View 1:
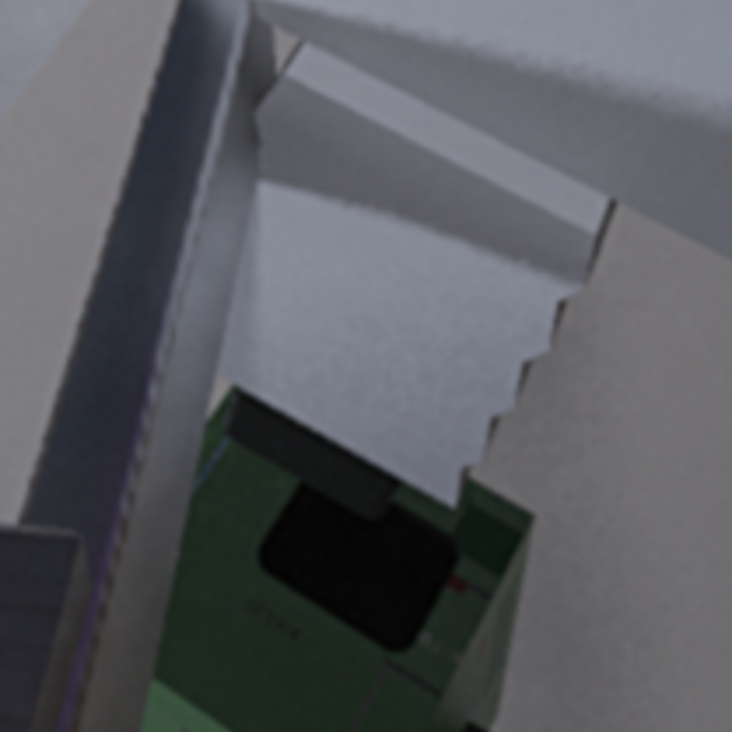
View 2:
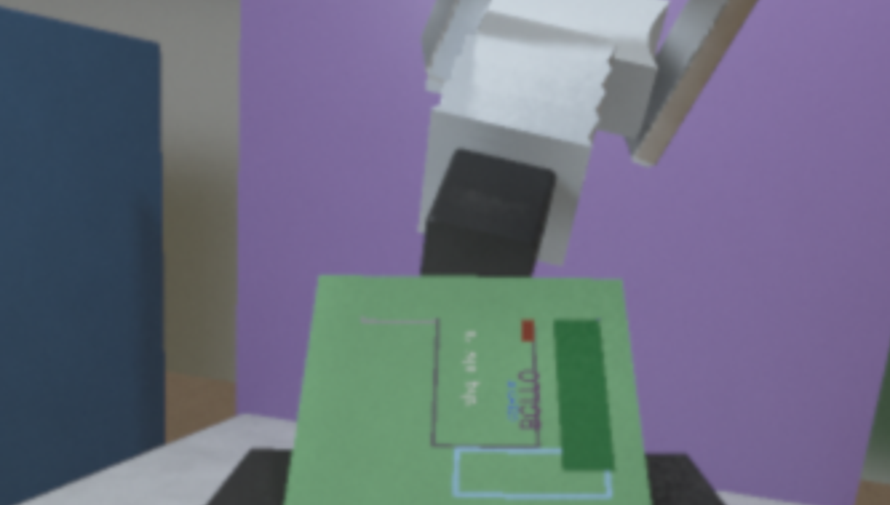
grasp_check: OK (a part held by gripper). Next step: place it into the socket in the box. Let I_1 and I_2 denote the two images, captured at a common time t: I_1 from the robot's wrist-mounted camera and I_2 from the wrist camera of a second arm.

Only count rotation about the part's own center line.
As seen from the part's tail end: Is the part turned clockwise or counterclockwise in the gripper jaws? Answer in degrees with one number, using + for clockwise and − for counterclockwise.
18
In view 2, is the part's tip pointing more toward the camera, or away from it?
toward
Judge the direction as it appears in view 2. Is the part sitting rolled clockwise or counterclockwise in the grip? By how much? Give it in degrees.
18 deg counterclockwise
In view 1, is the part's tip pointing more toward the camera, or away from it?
away
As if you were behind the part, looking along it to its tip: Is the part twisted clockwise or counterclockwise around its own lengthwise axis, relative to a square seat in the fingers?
clockwise
